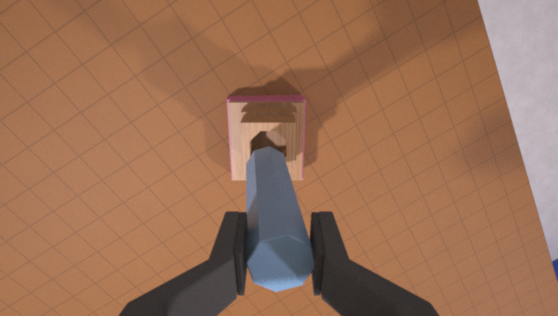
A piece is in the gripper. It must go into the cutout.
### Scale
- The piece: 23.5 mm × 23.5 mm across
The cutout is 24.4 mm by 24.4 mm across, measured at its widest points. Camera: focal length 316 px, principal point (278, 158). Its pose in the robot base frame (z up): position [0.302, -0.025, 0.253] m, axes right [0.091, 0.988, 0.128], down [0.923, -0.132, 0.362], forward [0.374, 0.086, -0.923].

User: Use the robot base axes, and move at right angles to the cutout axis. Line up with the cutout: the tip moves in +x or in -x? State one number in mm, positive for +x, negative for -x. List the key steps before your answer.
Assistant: Move right ≈ 0.0 mm, along [0.19, 0.97, 0.13]
Move away from the camera ≈ -5.0 mm, along [0.98, -0.19, -0.01]
x: 0.0 × 0.19 + -5.0 × 0.98 = -4.9 mm
Answer: -4.9

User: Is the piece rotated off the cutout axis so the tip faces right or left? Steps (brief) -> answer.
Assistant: Tip at (266, 165)
50 mm back along its center line: (272, 206)
If it were straight, that would be at (262, 206)
The difference has a component of 10.0 px right
At about 2.12 px/mm, that's 10.0 / 2.12 = 4.7 mm
Its back end leans asin(4.7 / 50) = 5° that way, so its tip points left
Answer: Left

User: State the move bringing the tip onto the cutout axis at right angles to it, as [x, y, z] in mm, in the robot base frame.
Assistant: [-4.9, 1.0, 0.1]

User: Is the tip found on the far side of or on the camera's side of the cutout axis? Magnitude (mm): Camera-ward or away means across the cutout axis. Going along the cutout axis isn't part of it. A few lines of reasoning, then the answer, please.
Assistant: Tip at (266, 165), cutout at (268, 148)
Gap along the axis ≈ 16.5 mm
Pushed straight in, it lands at (267, 155)
Its miss has a component of 7.1 px away from the camera
Scale that way ≈ 1.41 px/mm
Offset = 7.1 / 1.41 = 5.0 mm
Answer: Far side, 5.0 mm

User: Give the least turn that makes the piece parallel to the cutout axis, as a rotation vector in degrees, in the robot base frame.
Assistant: [5, -1, 0]

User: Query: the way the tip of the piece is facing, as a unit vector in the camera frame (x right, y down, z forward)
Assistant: [-0.09, -0.37, 0.93]
